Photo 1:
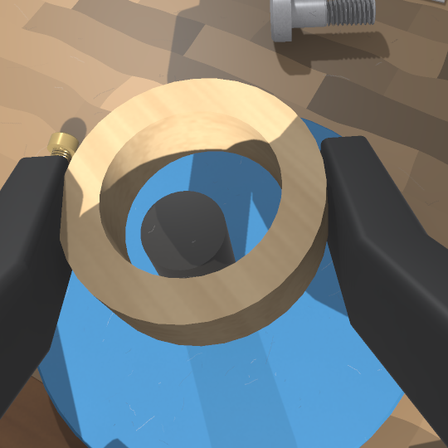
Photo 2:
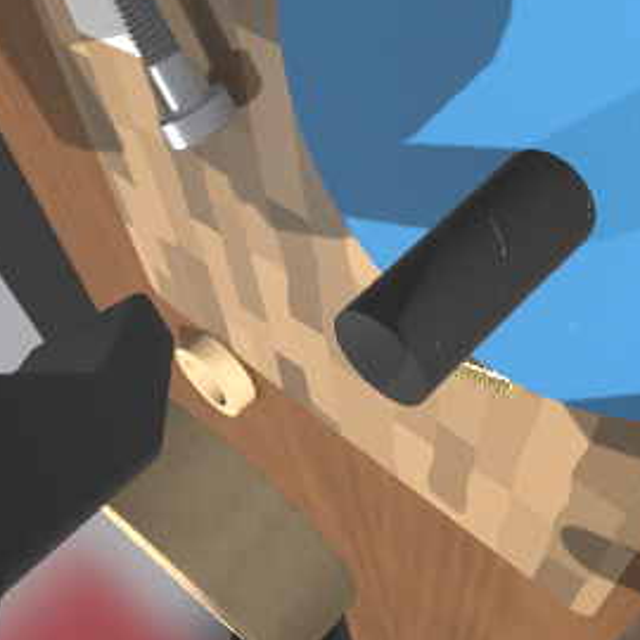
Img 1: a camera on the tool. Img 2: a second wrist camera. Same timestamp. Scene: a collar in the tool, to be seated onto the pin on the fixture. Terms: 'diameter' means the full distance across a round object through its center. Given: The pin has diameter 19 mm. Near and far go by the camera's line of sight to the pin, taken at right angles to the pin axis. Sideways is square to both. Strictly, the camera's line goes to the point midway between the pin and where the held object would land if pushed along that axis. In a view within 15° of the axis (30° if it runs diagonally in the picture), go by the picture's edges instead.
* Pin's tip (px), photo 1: (183, 229)
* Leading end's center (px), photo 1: (206, 223)
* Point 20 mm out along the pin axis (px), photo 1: (166, 187)
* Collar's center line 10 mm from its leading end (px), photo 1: (193, 195)
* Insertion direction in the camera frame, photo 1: [0.05, 0.48, 0.87]
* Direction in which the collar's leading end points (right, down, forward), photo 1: [0.12, 0.48, 0.87]
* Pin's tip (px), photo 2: (378, 359)
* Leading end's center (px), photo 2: (236, 491)
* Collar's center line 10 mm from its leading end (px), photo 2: (179, 551)
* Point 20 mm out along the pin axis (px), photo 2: (289, 445)
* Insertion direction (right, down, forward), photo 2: [0.70, -0.67, 0.25]
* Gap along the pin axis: 34.0 mm
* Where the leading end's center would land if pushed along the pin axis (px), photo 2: (416, 319)
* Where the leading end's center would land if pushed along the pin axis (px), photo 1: (227, 289)

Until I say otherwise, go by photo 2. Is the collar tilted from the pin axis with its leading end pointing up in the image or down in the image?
Up

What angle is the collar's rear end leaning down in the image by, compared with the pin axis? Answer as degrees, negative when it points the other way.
3.3

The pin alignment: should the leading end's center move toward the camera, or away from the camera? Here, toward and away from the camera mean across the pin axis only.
Away

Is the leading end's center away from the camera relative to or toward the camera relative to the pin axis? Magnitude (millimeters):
Toward, 17.1 mm

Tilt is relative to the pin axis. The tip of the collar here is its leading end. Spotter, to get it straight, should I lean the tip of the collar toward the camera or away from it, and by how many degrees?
Away from the camera, 2.0°

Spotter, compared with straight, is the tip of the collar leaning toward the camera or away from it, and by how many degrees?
Toward the camera, 2.0°

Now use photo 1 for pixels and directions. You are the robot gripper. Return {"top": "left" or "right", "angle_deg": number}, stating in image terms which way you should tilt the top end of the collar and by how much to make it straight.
{"top": "right", "angle_deg": 3.7}

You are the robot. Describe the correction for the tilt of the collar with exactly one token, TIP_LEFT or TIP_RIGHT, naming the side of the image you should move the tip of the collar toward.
TIP_LEFT
